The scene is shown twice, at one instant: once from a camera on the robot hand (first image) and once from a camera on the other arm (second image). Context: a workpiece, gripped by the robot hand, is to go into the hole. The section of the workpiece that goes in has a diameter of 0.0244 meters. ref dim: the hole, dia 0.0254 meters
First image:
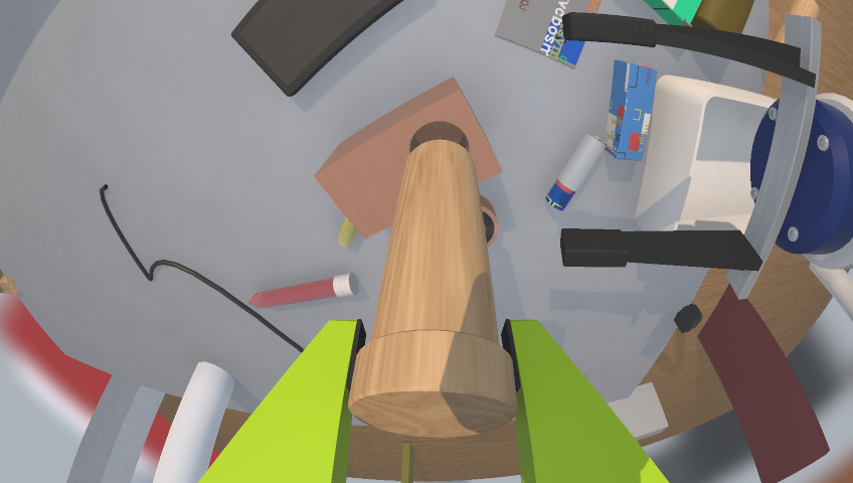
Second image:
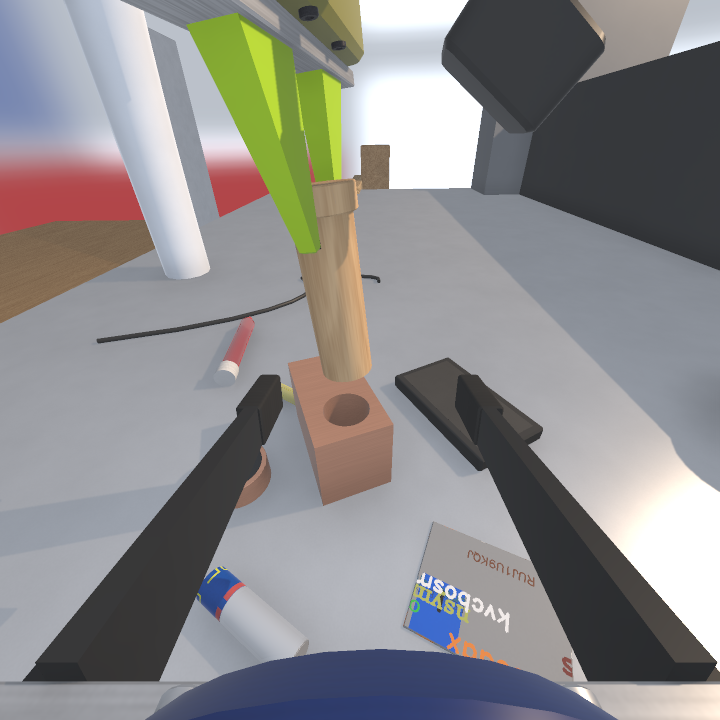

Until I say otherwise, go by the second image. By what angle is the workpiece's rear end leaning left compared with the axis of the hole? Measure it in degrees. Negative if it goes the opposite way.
5.1

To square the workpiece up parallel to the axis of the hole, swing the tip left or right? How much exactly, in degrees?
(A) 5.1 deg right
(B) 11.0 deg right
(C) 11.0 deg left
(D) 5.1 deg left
D

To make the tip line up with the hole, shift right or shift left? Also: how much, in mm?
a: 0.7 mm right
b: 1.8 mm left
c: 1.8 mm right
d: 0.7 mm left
b

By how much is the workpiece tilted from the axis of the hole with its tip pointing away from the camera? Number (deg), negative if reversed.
-2.6

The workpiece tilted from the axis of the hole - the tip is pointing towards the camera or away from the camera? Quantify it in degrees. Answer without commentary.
towards, 2.6 deg
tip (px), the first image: (440, 171)
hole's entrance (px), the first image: (439, 149)
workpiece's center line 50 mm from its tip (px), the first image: (436, 283)
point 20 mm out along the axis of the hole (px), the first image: (440, 167)
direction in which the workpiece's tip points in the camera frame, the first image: [0.03, -0.68, 0.74]
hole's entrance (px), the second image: (346, 408)
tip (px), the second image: (347, 367)
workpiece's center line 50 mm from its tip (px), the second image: (330, 267)
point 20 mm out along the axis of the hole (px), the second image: (344, 379)
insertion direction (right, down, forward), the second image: [0.02, 0.83, 0.55]
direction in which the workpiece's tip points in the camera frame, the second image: [0.11, 0.85, 0.52]
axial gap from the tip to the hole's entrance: 28.0 mm
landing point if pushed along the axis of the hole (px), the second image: (349, 409)
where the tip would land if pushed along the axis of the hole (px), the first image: (439, 145)
